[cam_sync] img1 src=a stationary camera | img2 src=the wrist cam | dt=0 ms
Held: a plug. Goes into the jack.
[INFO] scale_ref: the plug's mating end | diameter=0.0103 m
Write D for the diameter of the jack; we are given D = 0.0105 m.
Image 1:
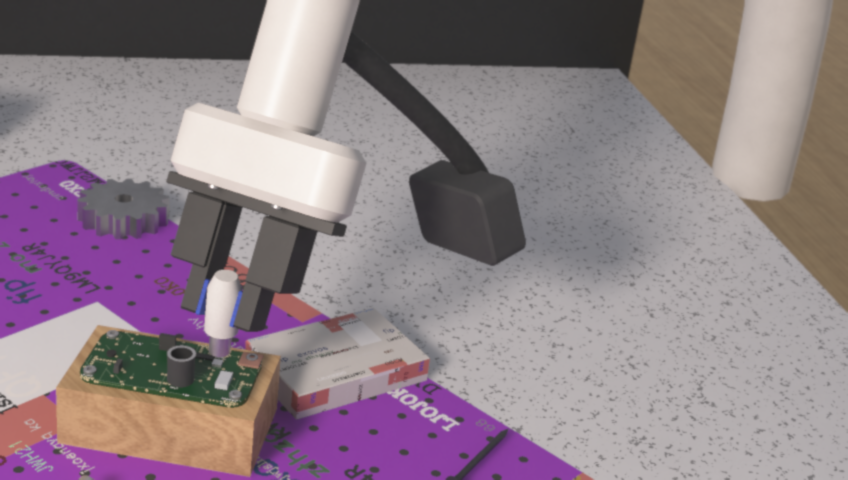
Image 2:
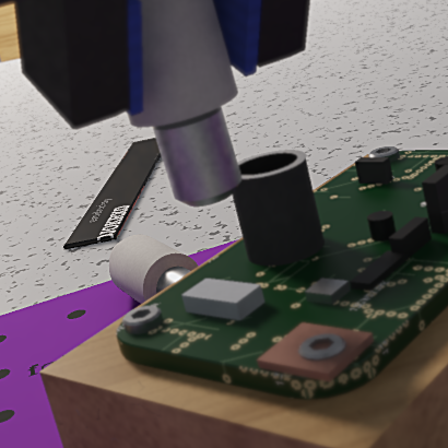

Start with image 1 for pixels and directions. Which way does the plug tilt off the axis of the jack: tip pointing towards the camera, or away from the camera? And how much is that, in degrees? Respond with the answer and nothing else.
1° away

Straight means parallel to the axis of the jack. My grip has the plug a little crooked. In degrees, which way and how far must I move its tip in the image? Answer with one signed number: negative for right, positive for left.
-2°

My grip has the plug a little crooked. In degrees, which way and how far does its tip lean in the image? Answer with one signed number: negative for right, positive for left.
2°
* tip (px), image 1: (219, 353)
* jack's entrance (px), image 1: (181, 353)
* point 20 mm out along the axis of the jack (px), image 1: (182, 318)
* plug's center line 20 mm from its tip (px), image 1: (222, 318)
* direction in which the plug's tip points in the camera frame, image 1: [-0.15, 0.86, 0.49]
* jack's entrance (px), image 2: (265, 164)
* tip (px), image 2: (210, 196)
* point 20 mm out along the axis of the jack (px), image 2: (237, 44)
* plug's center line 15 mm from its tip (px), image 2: (182, 100)
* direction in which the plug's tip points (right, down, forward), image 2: [0.28, 0.93, 0.25]
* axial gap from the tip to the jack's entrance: 1.5 mm
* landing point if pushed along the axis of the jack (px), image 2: (213, 205)
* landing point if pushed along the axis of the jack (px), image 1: (219, 355)

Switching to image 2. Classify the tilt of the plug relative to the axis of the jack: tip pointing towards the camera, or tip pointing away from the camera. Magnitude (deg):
1° away
